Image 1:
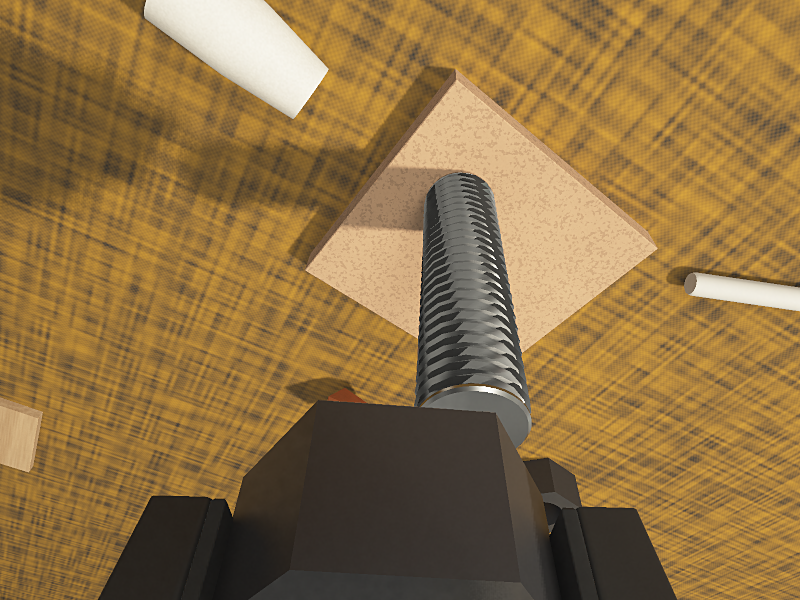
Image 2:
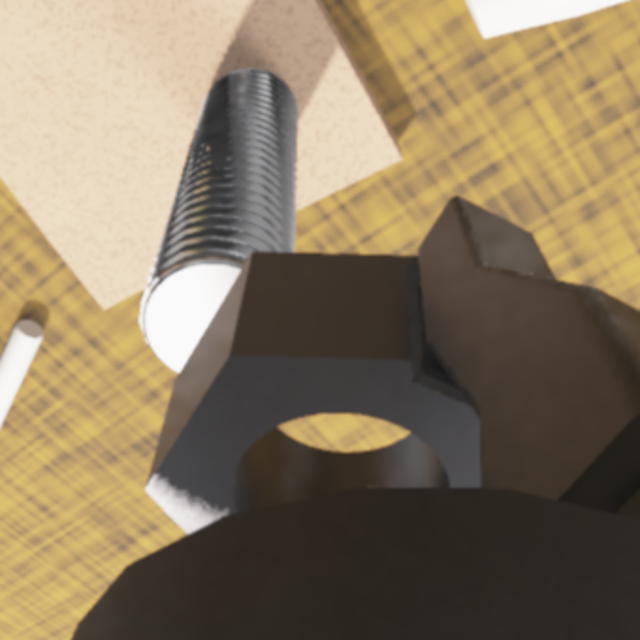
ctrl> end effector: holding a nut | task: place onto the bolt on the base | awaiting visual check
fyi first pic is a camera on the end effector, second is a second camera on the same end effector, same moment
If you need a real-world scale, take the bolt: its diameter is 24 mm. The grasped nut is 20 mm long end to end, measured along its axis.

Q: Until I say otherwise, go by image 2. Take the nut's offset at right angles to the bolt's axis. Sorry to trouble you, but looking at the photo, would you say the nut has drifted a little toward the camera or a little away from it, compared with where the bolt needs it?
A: toward
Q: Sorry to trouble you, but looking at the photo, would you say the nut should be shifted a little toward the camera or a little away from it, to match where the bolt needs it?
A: away
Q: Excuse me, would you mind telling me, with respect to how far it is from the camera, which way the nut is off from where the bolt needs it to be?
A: Too near the camera
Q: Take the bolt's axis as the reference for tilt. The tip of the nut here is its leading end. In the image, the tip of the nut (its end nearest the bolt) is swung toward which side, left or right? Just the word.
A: right
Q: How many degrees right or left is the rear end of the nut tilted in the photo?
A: 3.5° left.
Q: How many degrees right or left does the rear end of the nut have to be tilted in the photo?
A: 3.5° right.
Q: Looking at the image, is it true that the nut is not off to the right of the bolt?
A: No
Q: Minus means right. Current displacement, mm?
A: -18.5 mm
